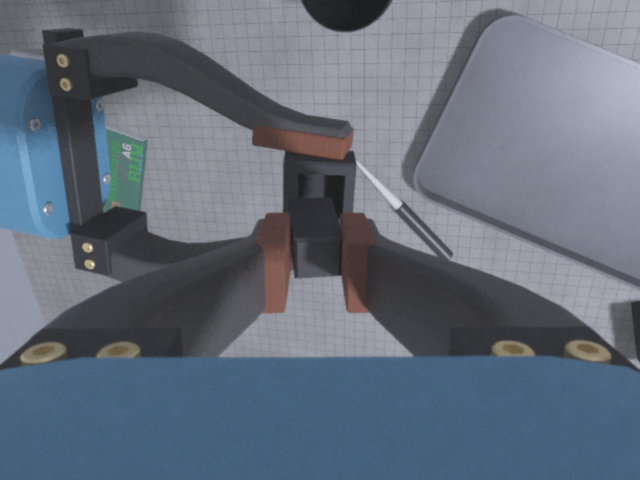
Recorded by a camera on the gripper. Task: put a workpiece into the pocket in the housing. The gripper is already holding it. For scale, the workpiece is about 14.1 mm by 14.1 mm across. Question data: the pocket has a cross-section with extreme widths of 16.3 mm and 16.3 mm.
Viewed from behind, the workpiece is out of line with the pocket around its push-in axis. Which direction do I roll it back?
Clockwise

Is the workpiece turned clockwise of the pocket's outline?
No.

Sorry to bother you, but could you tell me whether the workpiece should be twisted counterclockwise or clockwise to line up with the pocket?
Clockwise

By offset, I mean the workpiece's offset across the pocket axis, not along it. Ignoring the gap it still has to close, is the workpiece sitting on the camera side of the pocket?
No

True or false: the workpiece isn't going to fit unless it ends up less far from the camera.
True

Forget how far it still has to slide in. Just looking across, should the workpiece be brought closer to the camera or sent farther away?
closer

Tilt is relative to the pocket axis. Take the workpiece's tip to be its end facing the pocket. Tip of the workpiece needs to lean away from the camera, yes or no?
Yes

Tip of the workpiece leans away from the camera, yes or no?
No

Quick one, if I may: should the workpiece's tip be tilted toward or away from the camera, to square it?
Away

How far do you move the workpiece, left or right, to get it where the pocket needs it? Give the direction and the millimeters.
3.8 mm right

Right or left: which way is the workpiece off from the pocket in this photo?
It's off to the left.

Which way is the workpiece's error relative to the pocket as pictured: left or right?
Left

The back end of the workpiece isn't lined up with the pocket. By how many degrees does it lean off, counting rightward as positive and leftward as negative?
+6°

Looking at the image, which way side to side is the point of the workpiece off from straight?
Left
